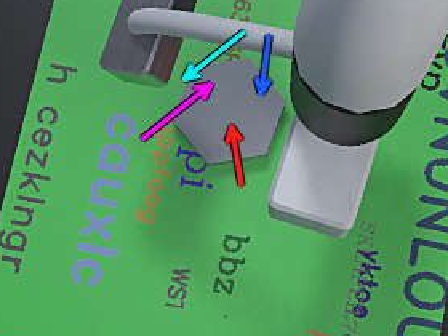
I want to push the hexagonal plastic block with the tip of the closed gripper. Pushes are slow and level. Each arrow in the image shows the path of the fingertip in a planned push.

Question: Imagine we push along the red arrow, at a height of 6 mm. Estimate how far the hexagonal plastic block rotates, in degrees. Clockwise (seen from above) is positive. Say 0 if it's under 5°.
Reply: 0
